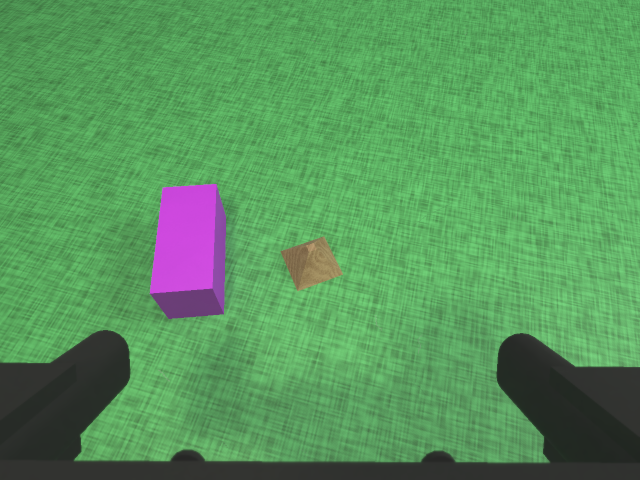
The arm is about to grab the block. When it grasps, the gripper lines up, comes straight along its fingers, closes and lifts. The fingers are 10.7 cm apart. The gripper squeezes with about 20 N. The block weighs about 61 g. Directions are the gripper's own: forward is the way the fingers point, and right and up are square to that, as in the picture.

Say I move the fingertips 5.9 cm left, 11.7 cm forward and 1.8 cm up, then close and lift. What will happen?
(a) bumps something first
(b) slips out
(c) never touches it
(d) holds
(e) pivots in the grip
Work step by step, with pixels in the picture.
Open fingertips: (111, 241) and (305, 243)
Their height above the table: 2.4 cm
Way in: clear.
The fingers overlap it by 2.0 cm from their tips.
Width at the pads: 3.1 cm
Once gripped, the pads press on it about 5° from head-on.
Weight: about 61 g
Center of mass: (193, 250)
The pads can hold that.
Answer: d

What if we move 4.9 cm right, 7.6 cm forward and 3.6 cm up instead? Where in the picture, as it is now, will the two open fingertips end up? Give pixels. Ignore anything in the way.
(304, 218) and (538, 220)

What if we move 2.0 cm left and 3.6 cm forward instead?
(117, 320) and (403, 322)

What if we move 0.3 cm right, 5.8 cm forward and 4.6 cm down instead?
(198, 405) and (441, 407)

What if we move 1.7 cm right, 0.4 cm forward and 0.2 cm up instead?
(194, 349) and (547, 352)

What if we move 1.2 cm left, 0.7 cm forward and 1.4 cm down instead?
(104, 392) and (445, 394)

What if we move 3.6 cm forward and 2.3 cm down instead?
(174, 378) and (453, 380)

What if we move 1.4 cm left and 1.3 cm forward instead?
(104, 342) and (434, 345)
